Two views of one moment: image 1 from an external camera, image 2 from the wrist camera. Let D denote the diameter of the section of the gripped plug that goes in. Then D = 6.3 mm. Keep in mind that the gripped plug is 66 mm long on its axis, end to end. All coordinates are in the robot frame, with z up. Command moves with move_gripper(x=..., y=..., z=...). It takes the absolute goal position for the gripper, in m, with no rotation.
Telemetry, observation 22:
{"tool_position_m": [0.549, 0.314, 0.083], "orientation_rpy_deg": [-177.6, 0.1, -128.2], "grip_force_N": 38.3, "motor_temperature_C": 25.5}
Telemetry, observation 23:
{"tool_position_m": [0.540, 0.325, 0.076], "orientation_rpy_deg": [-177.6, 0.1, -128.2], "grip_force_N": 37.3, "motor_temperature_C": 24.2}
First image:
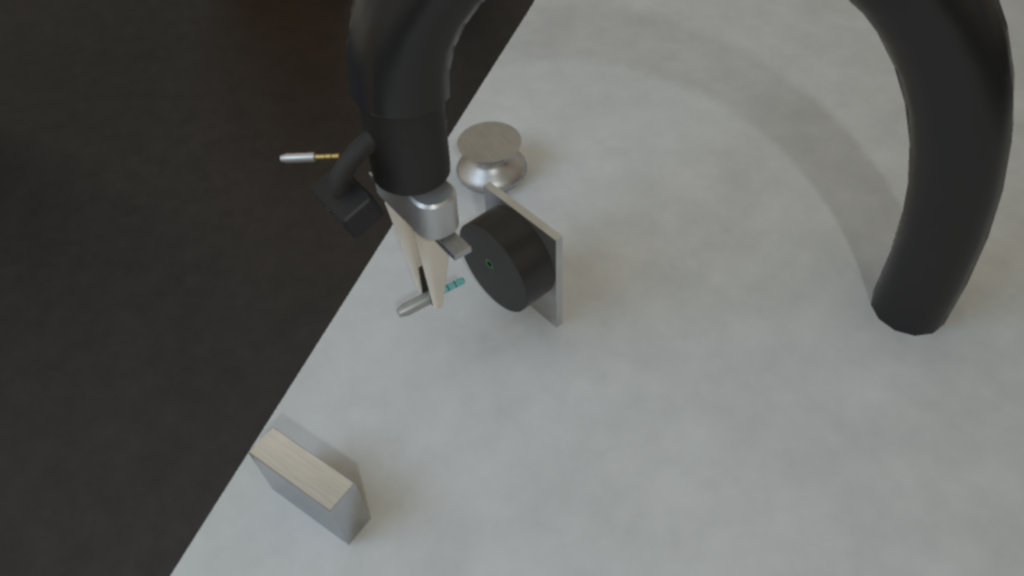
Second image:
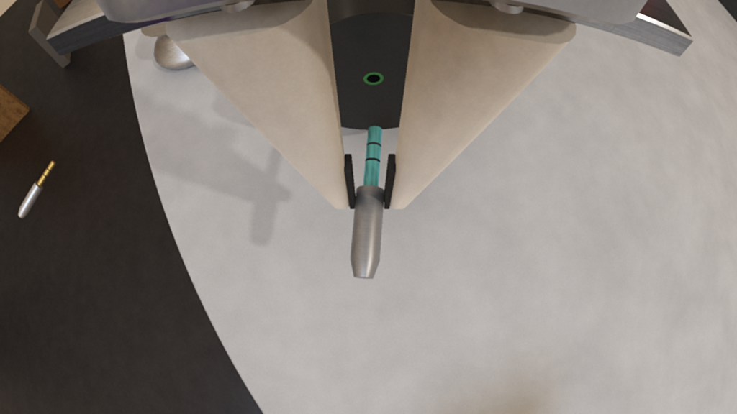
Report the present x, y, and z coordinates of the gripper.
[0.540, 0.325, 0.076]
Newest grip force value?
37.3 N
